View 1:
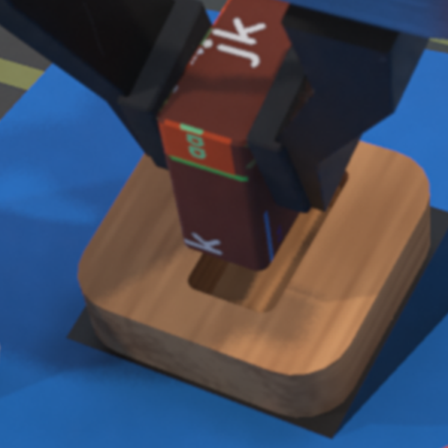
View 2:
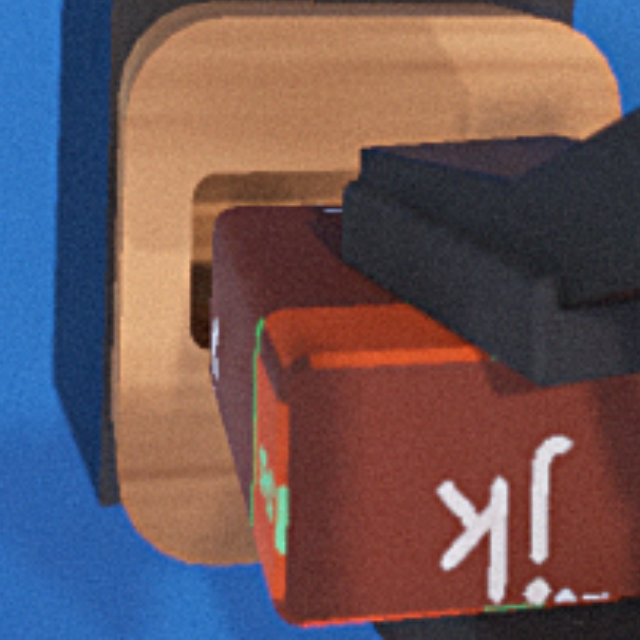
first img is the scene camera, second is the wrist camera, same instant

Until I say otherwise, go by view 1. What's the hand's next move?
It's lined up and straight, so push it straight in.
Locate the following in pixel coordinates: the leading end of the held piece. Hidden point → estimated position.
(264, 189)
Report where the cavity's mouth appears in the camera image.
(268, 228)
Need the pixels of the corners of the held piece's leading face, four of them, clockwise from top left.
(266, 110), (344, 133), (263, 272), (185, 245)
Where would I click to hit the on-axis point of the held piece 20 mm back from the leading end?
(255, 121)
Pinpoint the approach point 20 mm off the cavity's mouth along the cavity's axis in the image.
(259, 165)
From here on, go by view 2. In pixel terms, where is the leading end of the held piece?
(394, 292)
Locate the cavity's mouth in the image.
(362, 257)
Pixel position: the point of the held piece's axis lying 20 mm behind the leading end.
(458, 374)
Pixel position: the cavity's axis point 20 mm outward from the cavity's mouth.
(414, 323)
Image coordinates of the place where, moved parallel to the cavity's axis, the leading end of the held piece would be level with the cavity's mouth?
(362, 252)
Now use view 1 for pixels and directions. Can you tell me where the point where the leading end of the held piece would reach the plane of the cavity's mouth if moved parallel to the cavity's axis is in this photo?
(270, 229)
